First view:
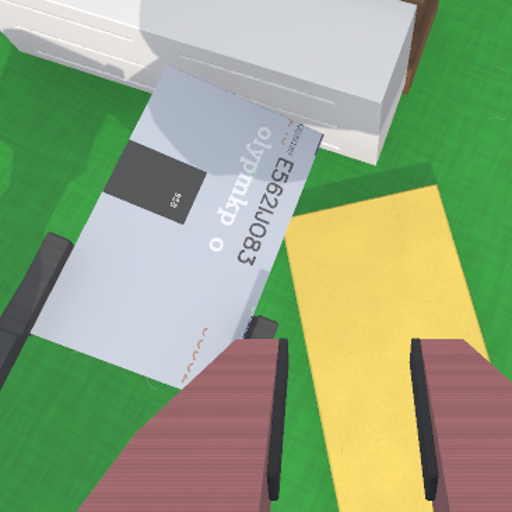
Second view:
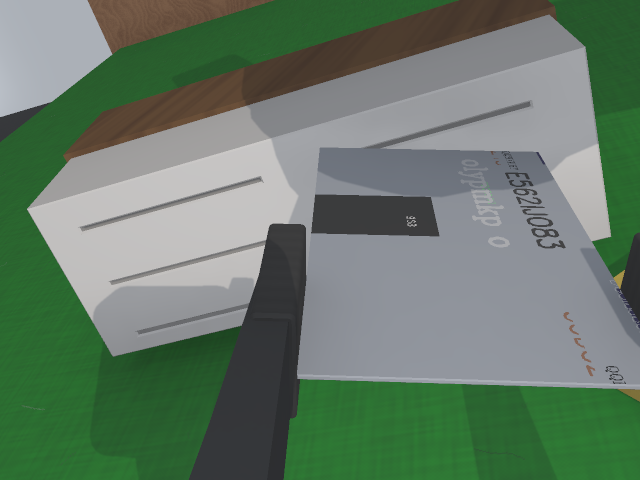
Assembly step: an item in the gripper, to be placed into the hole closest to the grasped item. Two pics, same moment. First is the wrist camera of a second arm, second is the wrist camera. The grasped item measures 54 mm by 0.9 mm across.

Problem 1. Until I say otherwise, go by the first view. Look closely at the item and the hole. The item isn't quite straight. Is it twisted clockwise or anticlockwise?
clockwise

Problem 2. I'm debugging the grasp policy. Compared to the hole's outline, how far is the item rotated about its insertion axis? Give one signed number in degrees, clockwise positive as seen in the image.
18°

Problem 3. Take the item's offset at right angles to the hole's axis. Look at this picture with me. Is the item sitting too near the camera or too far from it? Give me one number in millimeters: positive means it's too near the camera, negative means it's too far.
-1 mm

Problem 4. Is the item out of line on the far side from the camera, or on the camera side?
On the far side from the camera, 1 mm.
